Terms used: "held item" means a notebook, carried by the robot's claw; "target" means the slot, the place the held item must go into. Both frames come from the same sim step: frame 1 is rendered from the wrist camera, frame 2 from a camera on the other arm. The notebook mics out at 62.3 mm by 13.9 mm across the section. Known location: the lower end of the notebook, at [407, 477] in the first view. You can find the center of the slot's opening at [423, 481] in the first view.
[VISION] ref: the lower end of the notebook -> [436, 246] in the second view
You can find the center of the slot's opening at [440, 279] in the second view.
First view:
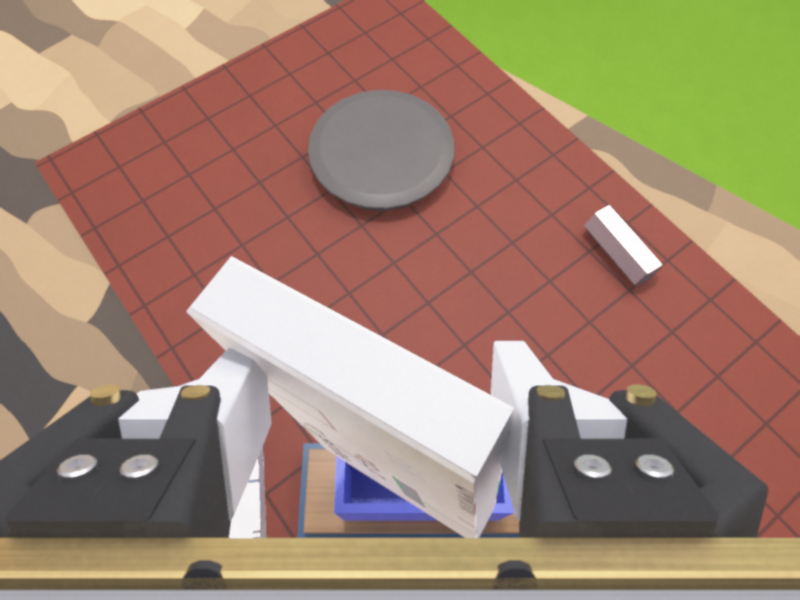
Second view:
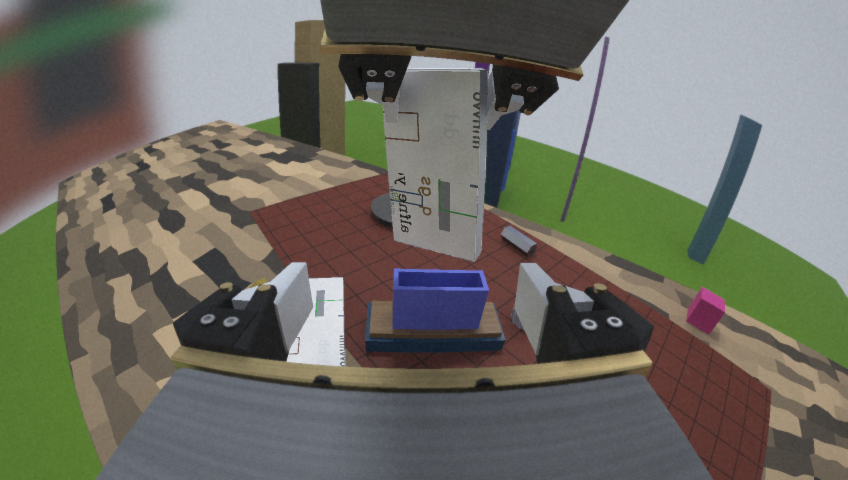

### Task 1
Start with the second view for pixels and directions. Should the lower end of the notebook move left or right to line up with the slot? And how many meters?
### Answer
right, 0.0064 m
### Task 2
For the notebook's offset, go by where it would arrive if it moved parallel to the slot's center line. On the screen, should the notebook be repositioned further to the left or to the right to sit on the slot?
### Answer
It should be repositioned further to the right.
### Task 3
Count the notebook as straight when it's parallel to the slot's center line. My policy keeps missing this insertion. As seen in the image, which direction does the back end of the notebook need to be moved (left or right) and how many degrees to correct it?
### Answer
Right, 7 degrees
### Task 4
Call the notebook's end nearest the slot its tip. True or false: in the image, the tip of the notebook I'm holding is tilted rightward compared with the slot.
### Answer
True
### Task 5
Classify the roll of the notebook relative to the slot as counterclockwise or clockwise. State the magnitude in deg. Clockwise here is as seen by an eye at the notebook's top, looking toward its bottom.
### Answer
clockwise, 32°
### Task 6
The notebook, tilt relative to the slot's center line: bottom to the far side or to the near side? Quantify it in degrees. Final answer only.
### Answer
near side, 1°
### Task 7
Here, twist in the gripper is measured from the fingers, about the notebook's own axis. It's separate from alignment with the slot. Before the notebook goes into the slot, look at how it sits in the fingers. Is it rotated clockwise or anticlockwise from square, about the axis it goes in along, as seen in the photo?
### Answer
It's rotated clockwise from square.
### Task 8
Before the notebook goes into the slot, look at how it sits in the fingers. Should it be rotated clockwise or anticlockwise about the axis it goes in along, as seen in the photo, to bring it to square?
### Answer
It should be rotated anticlockwise.
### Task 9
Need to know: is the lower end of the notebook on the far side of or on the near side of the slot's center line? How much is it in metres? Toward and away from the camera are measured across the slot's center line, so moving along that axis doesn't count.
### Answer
near side, 0.0039 m
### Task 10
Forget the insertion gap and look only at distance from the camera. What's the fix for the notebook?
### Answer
Move it away from the camera.
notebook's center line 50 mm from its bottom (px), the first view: [389, 445]
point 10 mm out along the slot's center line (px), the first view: [424, 478]
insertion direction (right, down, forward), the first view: [0.00, 0.41, 0.91]
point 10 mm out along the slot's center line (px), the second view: [442, 269]
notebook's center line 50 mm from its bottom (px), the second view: [435, 180]
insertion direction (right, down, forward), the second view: [-0.08, 0.83, 0.55]
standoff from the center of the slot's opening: 0.0327 m
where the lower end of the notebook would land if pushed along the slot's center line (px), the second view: [432, 281]
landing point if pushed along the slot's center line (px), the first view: [406, 488]
